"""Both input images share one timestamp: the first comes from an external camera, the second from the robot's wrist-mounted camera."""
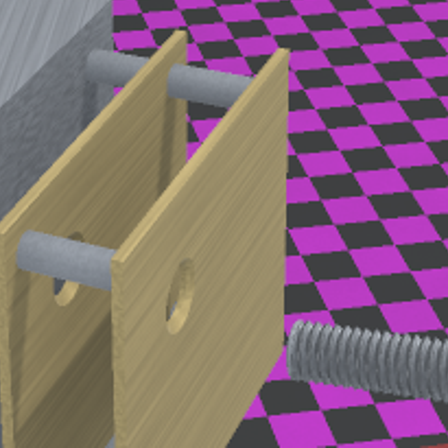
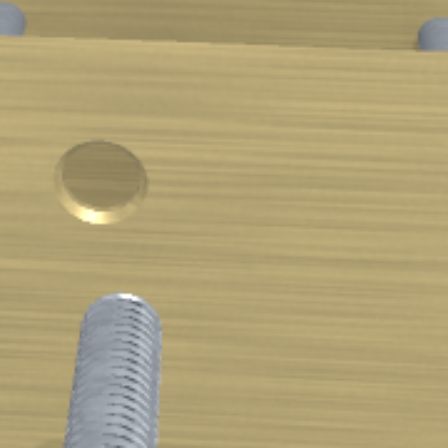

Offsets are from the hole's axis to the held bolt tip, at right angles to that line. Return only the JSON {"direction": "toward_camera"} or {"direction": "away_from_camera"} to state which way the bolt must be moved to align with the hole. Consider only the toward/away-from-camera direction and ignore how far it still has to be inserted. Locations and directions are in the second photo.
{"direction": "toward_camera"}

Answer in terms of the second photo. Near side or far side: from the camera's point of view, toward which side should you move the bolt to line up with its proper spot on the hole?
Near side

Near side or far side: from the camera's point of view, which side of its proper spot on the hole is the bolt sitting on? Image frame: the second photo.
Far side

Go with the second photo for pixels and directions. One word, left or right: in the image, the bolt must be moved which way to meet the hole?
left

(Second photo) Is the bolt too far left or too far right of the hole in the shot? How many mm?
Right, 4 mm

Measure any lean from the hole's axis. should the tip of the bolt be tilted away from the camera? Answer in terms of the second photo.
no

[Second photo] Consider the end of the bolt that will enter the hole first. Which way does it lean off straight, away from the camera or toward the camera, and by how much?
Away from the camera, 6.0°
